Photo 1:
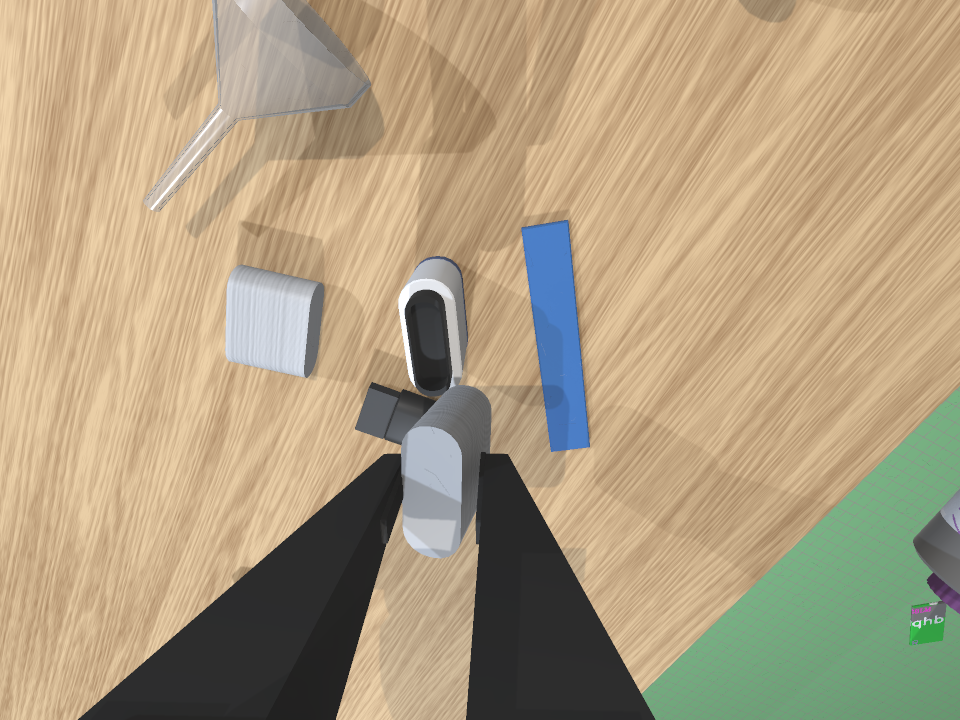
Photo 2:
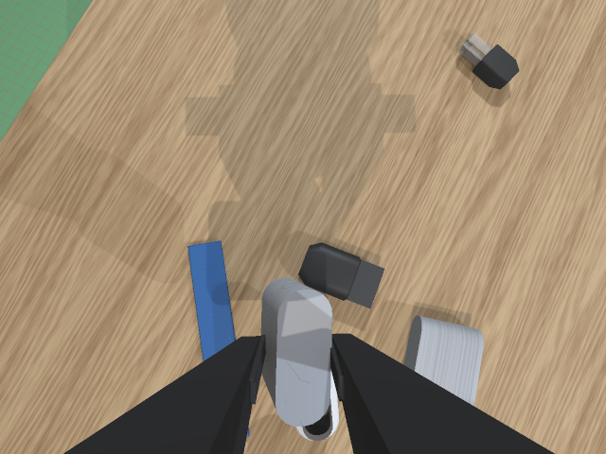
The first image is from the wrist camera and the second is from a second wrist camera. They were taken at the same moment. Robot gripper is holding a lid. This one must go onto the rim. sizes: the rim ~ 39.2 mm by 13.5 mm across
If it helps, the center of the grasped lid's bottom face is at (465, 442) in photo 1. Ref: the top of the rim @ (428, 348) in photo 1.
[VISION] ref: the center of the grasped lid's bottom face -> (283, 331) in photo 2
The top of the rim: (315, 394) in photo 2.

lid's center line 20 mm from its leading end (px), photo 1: (446, 470)
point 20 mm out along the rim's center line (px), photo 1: (420, 371)
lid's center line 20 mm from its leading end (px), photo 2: (294, 344)
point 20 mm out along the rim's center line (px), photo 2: (317, 411)
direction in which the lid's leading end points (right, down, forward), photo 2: [-0.26, 0.02, 0.97]
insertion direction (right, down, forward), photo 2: [-0.02, 0.12, 0.99]
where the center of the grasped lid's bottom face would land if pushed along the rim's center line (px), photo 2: (284, 325)
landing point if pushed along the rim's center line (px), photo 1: (467, 421)
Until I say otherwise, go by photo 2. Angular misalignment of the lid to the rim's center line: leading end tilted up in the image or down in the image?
up
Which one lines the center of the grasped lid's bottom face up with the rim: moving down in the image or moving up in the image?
down
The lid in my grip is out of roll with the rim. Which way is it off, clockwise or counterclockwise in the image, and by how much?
Clockwise, by 5°.
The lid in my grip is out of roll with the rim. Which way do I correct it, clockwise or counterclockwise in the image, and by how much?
Counterclockwise, by 5°.
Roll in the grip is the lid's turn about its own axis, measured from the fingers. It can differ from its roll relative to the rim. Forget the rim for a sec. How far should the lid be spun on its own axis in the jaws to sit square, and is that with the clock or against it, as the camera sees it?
3 degrees against the clock
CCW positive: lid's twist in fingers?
-3°
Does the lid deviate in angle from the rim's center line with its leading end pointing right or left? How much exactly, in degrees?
14 degrees left
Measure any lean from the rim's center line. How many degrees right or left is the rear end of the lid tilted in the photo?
14° right.
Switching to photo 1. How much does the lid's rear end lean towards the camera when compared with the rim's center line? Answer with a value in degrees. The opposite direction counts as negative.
3
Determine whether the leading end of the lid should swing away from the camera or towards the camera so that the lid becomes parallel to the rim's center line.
towards
